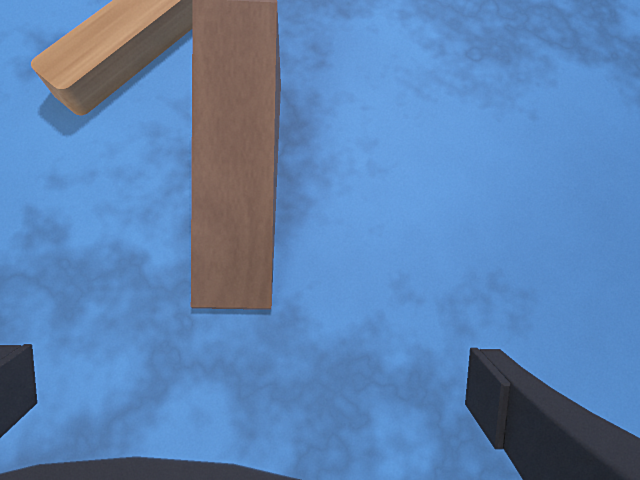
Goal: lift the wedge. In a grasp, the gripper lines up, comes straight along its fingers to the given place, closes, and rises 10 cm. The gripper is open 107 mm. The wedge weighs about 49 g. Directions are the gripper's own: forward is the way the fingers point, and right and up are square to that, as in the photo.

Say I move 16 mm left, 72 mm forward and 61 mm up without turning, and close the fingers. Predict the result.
It's held firmly, and lifts cleanly.
